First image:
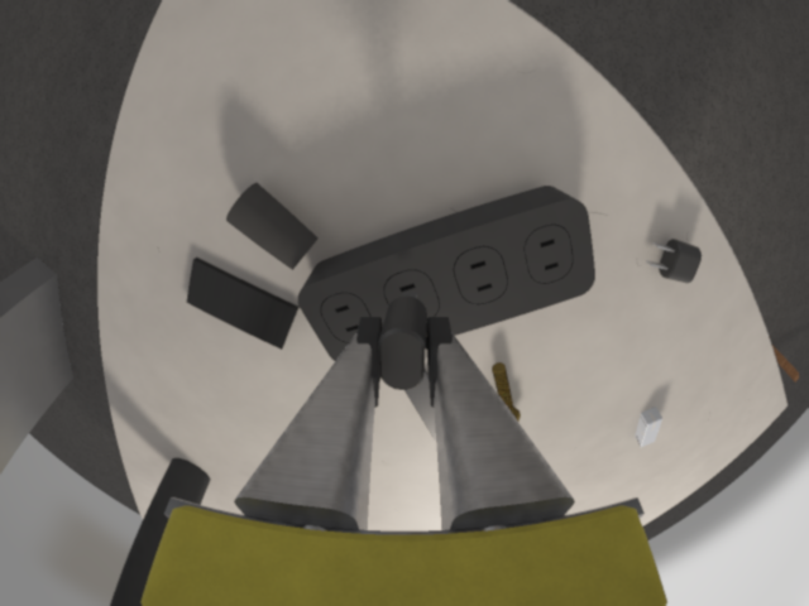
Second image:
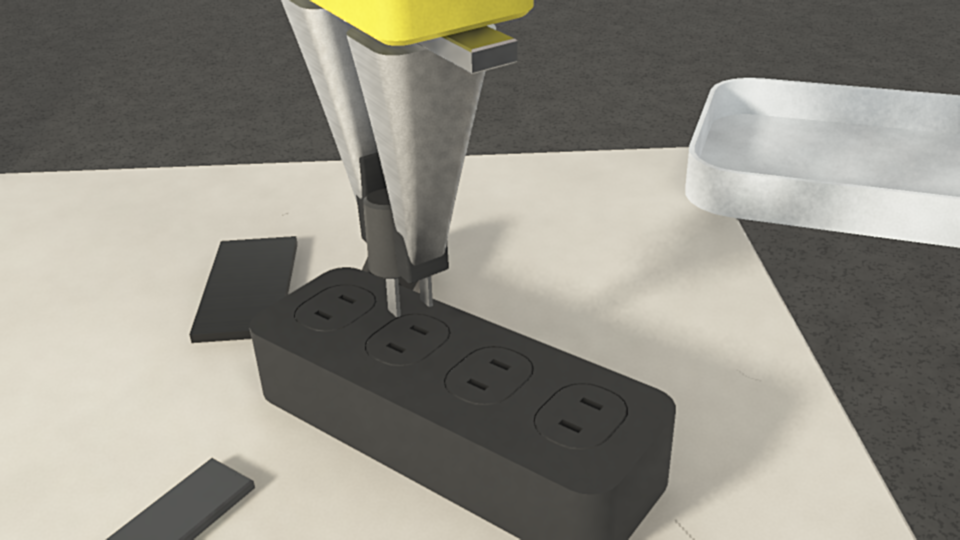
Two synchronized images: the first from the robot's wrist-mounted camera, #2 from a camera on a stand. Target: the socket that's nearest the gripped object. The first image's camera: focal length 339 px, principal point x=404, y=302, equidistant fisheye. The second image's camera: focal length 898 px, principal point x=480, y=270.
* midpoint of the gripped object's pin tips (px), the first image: x=410, y=305
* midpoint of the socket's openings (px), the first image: x=412, y=298
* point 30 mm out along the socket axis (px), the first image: x=411, y=334
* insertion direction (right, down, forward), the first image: [0.02, -0.51, 0.86]
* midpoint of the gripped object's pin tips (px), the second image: x=410, y=308
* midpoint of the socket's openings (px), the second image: x=407, y=338
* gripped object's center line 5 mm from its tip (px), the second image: x=409, y=296
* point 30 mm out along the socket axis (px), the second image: x=401, y=266
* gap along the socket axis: 11.3 mm
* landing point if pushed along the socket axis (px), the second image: x=413, y=334
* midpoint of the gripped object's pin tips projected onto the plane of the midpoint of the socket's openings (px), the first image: x=410, y=293
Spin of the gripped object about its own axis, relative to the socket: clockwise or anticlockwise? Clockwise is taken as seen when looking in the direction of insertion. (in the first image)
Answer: clockwise
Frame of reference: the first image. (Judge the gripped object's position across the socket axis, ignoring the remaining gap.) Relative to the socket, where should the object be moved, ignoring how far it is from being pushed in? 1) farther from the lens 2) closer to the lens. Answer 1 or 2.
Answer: 1
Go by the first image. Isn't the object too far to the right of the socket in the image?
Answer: No
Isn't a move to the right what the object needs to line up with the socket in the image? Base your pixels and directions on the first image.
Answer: Yes
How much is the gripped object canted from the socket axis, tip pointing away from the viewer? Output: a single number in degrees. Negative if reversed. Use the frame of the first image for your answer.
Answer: 3
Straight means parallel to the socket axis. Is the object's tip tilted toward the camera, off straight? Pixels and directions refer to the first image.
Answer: No.
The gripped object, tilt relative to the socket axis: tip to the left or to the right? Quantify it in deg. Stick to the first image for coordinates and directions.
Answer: 4° right
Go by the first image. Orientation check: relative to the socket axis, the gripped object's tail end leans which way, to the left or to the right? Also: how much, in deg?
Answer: 4° left
